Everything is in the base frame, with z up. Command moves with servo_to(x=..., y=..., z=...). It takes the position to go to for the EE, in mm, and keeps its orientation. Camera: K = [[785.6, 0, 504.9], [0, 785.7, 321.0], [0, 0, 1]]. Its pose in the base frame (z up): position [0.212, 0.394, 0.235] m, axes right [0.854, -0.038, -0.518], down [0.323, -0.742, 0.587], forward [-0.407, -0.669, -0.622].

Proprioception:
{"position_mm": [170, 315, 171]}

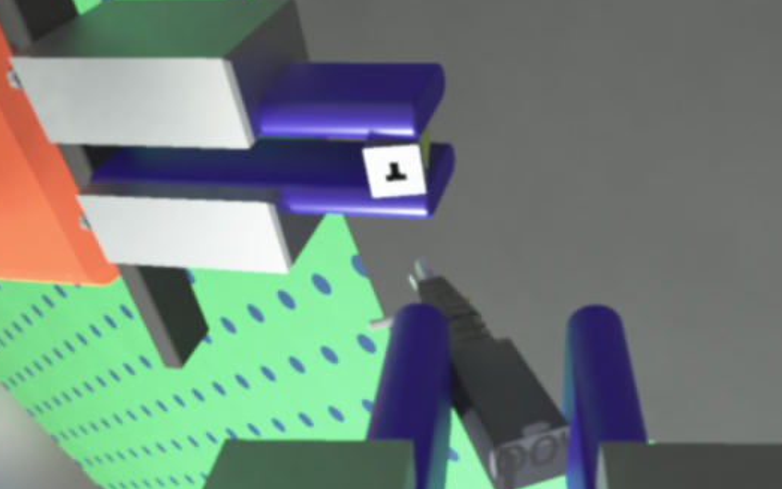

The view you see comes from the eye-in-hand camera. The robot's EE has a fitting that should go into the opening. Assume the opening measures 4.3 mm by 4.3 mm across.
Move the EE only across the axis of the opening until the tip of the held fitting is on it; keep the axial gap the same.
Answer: servo_to(x=165, y=318, z=174)

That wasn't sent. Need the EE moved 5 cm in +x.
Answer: servo_to(x=220, y=315, z=171)
